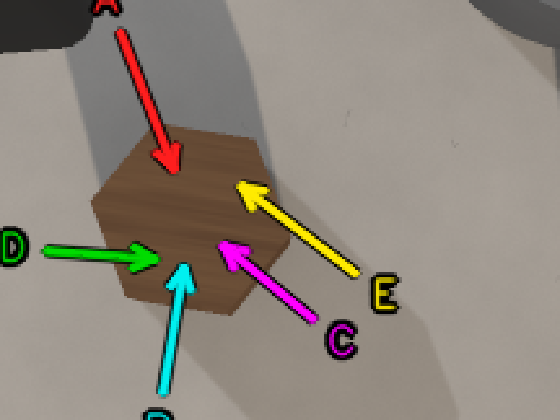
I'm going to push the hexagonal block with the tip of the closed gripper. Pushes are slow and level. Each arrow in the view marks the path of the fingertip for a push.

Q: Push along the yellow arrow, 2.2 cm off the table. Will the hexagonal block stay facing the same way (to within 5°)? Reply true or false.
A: false

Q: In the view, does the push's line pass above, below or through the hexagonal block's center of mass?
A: Above it

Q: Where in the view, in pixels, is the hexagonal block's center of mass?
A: [194, 223]

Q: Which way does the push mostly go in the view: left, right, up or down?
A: left

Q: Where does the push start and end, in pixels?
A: From [355, 273] to [242, 186]
